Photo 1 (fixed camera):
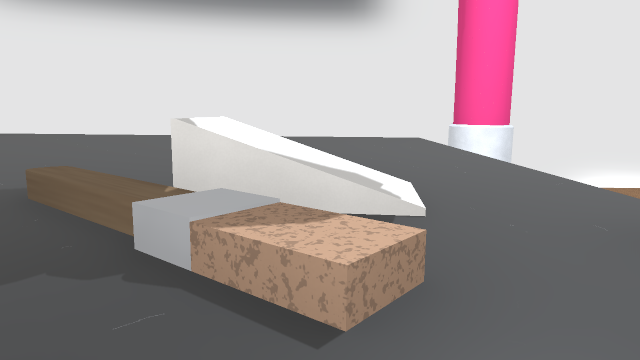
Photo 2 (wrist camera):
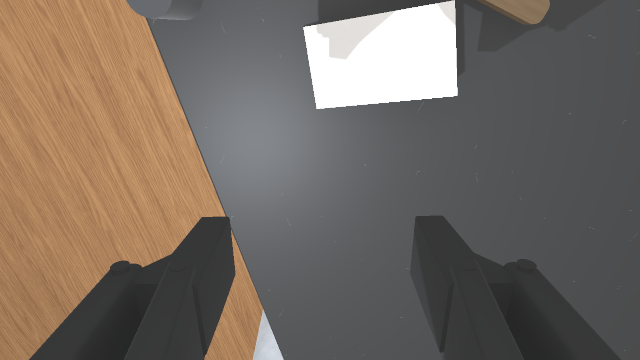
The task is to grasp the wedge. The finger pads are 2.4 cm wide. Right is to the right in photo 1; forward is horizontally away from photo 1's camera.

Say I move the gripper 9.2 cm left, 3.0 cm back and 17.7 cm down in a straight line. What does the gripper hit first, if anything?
The wedge
